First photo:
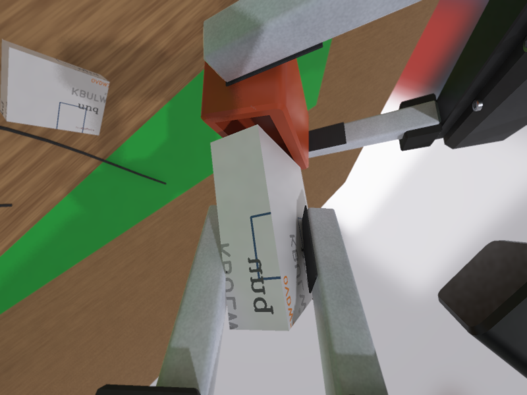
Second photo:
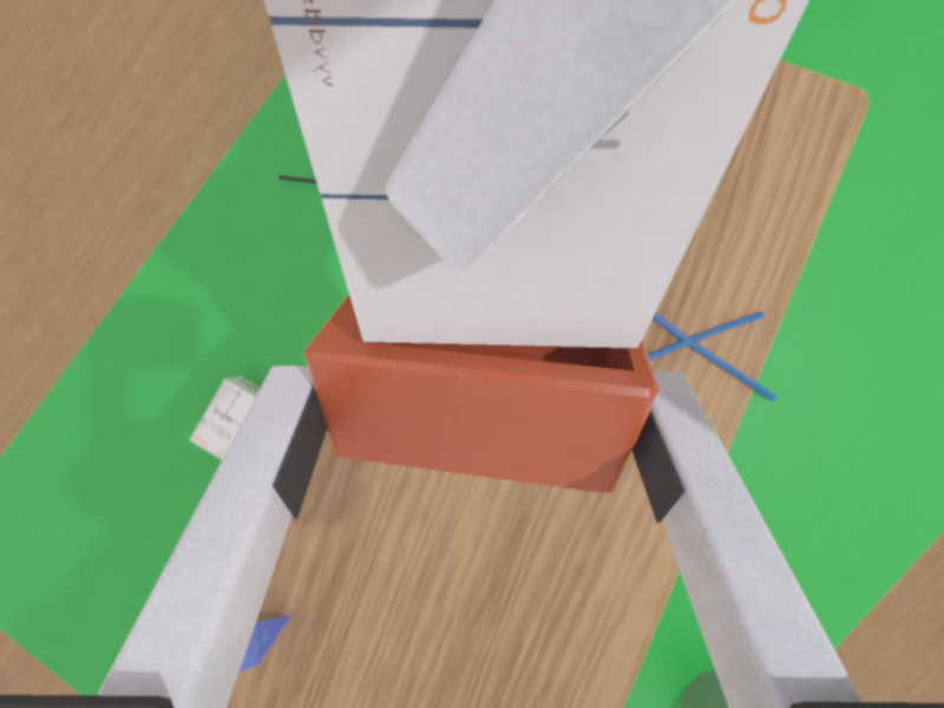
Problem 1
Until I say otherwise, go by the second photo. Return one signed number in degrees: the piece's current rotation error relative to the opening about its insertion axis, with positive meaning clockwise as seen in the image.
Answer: -7
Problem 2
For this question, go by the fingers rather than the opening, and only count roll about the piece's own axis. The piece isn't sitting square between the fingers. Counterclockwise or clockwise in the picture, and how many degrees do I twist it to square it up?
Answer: Clockwise, 24°
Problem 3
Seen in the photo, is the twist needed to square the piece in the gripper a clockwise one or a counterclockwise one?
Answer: It's a clockwise twist.
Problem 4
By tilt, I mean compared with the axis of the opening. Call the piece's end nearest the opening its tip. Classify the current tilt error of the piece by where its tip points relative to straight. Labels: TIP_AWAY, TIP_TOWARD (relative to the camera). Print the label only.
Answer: TIP_AWAY
